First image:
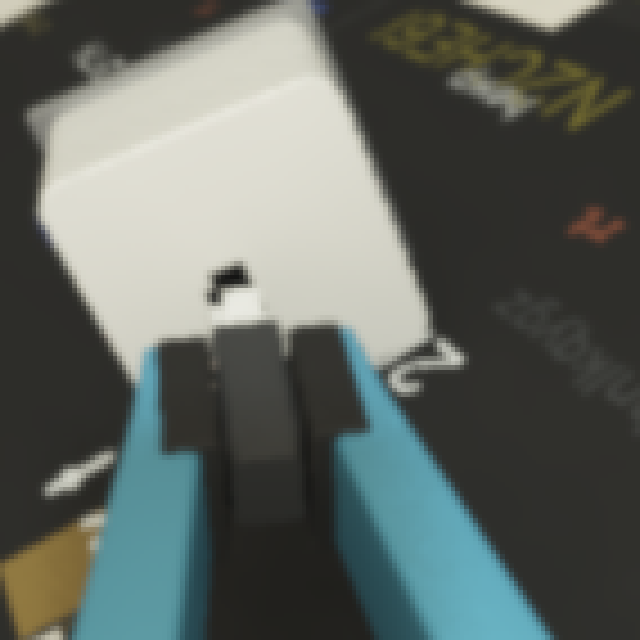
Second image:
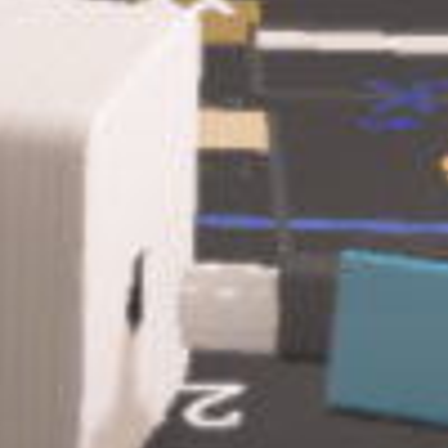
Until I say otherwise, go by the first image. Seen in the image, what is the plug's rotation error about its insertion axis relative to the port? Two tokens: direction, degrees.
clockwise 19
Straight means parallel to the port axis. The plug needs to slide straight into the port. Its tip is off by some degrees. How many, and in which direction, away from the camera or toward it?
5 degrees, away from the camera.
